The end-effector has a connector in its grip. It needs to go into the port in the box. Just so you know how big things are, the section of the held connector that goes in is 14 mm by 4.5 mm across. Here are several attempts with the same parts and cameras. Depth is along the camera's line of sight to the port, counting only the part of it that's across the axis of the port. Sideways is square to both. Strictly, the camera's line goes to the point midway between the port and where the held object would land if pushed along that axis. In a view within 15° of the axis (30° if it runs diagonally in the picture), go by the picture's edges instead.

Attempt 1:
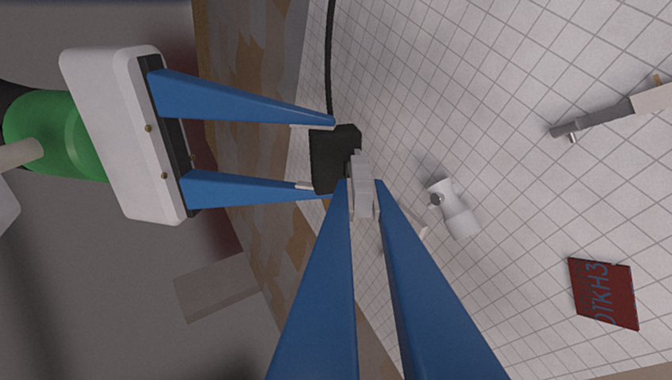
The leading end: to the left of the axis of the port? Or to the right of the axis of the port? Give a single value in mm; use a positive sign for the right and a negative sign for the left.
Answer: 9

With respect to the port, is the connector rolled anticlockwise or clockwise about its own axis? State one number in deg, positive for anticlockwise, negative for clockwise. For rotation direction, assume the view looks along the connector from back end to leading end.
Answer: -1

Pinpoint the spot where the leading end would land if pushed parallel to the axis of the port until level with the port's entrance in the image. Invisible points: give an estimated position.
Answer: (356, 156)

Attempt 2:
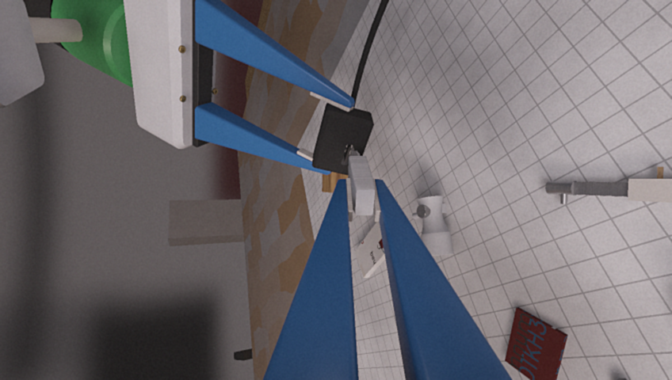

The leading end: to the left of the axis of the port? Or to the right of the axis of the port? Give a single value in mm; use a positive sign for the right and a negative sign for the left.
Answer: 4

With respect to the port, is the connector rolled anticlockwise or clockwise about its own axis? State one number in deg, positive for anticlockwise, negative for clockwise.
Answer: 14

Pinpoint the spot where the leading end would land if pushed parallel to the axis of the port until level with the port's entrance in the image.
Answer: (354, 152)

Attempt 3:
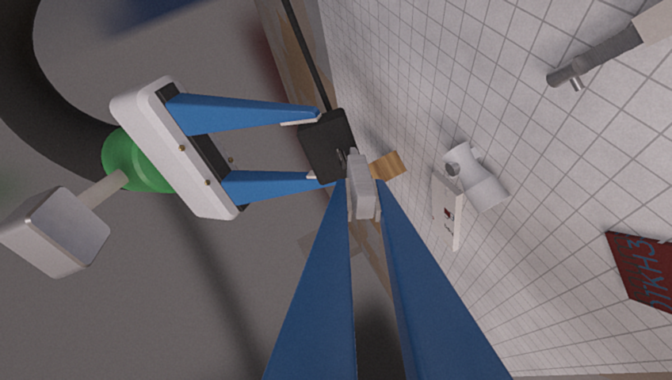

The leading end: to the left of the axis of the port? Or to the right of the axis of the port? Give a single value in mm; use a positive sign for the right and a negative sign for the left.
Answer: 6

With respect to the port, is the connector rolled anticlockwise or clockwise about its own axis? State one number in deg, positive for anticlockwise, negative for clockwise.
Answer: -20

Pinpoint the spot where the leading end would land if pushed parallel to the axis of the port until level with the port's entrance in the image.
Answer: (353, 155)

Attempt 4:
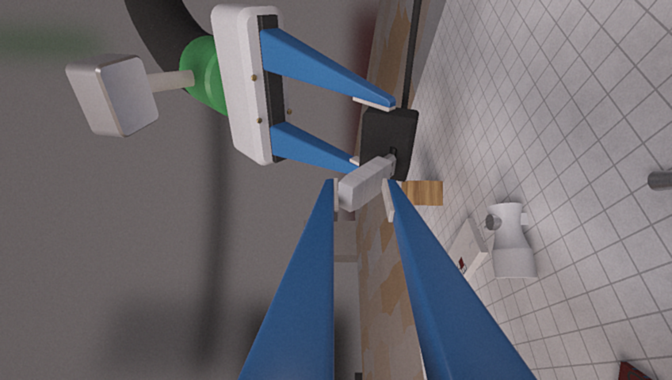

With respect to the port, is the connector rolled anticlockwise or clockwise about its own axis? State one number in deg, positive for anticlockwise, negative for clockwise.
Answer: 0

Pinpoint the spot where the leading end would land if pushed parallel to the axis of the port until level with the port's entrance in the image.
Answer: (392, 163)

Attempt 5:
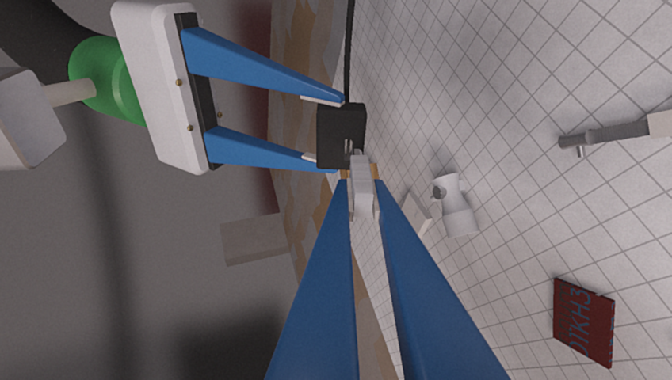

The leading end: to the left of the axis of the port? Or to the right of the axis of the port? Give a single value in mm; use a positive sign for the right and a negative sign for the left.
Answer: 5

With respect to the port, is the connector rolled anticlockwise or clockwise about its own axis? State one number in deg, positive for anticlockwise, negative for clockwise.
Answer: 2

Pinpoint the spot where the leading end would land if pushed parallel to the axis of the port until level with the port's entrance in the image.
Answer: (356, 150)

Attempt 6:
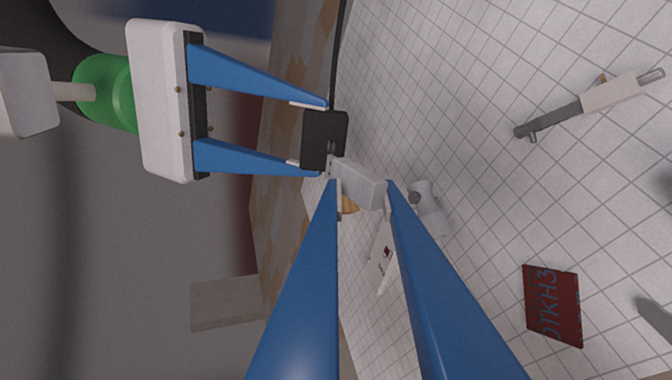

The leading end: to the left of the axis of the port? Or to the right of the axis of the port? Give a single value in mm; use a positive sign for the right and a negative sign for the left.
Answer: -1

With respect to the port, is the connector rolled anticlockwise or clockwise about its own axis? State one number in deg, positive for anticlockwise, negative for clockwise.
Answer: 0

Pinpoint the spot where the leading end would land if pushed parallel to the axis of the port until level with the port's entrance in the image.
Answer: (328, 152)
